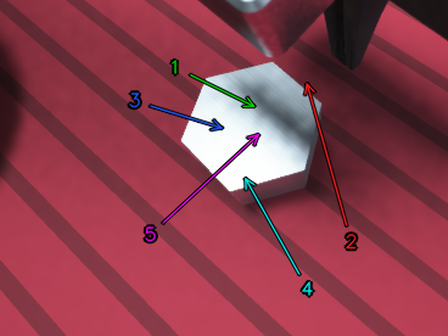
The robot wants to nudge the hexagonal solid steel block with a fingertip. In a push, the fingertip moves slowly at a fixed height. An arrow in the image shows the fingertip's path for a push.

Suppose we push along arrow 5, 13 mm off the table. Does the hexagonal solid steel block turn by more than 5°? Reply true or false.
false
